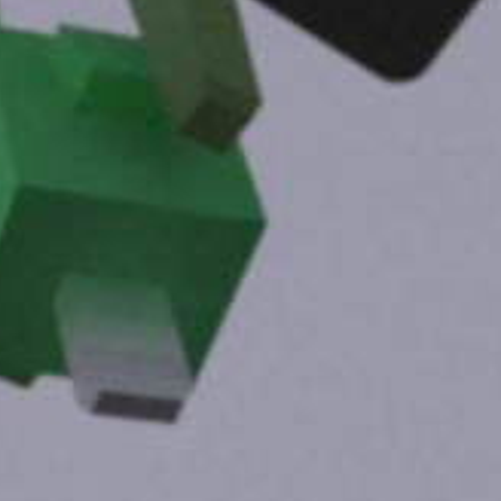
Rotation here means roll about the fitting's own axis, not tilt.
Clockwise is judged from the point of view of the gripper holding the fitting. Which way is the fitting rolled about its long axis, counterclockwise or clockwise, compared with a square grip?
clockwise

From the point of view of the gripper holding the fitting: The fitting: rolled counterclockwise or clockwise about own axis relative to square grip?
clockwise

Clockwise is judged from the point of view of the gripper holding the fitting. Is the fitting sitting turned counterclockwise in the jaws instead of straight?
no
